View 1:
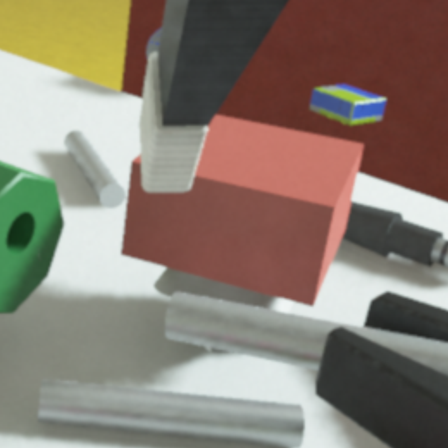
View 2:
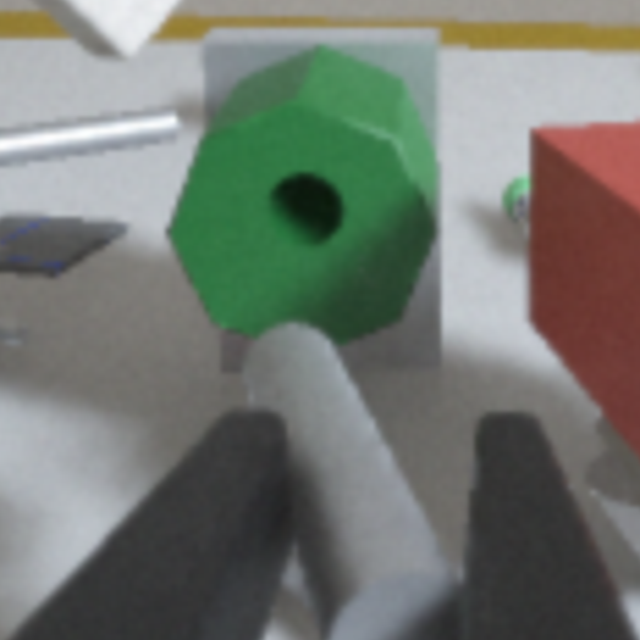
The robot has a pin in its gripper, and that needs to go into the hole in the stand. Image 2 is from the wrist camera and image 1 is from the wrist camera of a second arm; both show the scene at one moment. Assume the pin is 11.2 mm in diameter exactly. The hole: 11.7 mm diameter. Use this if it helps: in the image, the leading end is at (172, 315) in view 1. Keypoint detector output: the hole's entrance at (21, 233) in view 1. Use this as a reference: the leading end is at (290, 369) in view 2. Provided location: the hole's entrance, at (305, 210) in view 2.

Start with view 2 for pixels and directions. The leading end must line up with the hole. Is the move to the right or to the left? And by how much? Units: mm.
Left, 3.6 mm
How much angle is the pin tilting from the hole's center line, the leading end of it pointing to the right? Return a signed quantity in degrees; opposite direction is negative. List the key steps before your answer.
Leading end at (290, 369)
50 mm back along its center line: (363, 545)
If it were straight, that would be at (233, 609)
The difference has a component of 109.1 px to the right
At about 11.91 px/mm, that's 109.1 / 11.91 = 9.2 mm
Its back end leans asin(9.2 / 50) = 11° that way, so its leading end points to the left
Answer: -11
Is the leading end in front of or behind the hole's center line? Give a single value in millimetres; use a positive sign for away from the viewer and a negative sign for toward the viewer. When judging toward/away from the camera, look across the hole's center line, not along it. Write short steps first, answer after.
View 2: leading end at (290, 369), hole at (305, 210)
View 1: leading end at (172, 315), hole at (21, 233)
Let g be the gap along the axis, d the offset away from view 2's camera, and s the offset to the right in view 2
s ≈ 3.6 mm
In view 2 it looks 18.6 mm out along the axis: 0.3 g + 0.95 d - 0.03 s = 18.6
In view 1 it looks 40.5 mm out along the axis: 0.83 g + 0.15 d + 0.55 s = 40.5
Solving: g = 45.4 mm, d = 5.3 mm
Answer: 5.3
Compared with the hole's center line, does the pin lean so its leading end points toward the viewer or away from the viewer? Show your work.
Leading end at (290, 369)
50 mm back along its center line: (363, 545)
If it were straight, that would be at (233, 609)
The difference has a component of 82.0 px toward the viewer
At about 10.54 px/mm, that's 82.0 / 10.54 = 7.8 mm
Its back end leans asin(7.8 / 50) = 9° that way, so its leading end points away from the viewer
Answer: Away
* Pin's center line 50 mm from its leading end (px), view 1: (398, 360)
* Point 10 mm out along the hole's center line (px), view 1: (50, 245)
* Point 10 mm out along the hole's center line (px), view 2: (299, 230)
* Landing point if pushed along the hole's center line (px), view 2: (319, 248)
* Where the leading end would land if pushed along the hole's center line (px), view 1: (24, 251)
